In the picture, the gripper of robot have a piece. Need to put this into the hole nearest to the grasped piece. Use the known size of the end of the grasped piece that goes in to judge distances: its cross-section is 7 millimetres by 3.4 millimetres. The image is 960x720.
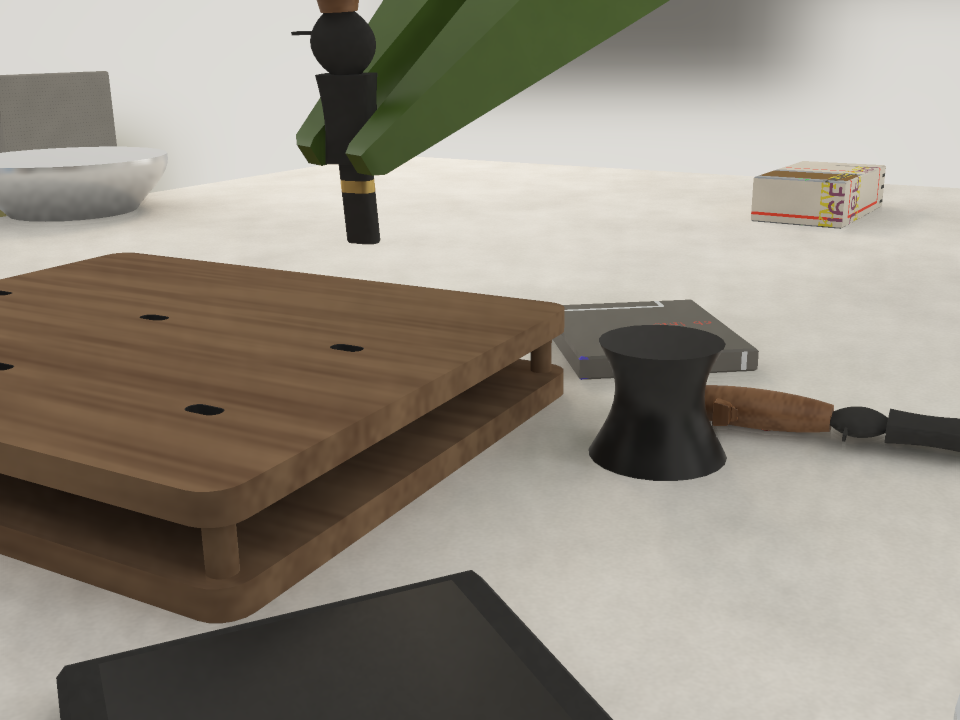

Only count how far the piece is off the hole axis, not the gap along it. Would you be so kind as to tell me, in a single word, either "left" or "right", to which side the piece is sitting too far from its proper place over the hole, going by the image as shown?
right

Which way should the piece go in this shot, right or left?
It should go left.

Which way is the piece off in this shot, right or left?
It's off to the right.

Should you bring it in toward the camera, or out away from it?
Out away from it

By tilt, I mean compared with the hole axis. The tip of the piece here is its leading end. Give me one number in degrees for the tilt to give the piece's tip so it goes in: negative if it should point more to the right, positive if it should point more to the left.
+3°

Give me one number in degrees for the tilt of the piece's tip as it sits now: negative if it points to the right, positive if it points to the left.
-3°

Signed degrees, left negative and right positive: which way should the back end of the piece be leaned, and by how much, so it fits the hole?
+3°

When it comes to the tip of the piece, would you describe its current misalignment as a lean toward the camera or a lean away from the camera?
Away
